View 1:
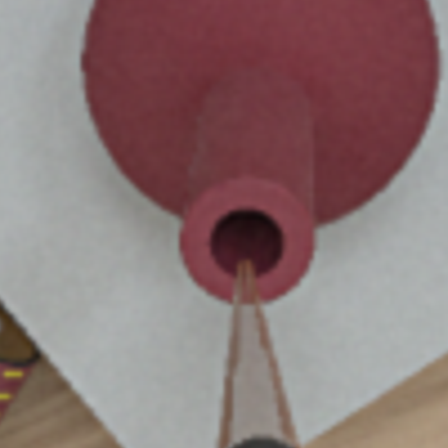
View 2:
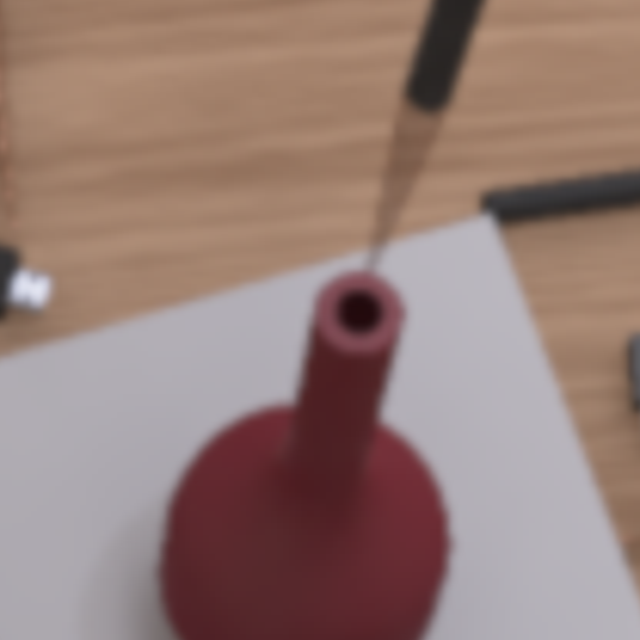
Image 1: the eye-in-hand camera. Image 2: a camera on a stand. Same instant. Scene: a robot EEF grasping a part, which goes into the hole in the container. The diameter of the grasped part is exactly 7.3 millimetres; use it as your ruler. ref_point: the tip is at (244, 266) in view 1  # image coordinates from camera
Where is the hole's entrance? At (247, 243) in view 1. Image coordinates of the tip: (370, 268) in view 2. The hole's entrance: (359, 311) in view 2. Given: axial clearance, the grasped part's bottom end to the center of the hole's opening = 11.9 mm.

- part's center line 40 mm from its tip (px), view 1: (255, 411)
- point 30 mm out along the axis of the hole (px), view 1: (240, 337)
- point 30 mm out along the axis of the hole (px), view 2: (380, 218)
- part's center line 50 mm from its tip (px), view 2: (423, 105)
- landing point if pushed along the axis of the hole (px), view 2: (361, 305)
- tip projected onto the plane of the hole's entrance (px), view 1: (247, 232)
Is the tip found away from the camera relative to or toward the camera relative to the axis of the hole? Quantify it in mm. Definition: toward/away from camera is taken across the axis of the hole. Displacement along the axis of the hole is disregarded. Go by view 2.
away, 1.2 mm
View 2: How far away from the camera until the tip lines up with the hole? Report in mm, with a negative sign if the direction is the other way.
-1.2
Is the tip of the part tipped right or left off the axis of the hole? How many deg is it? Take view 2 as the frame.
left, 3°
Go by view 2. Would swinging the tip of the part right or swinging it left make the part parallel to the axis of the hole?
right
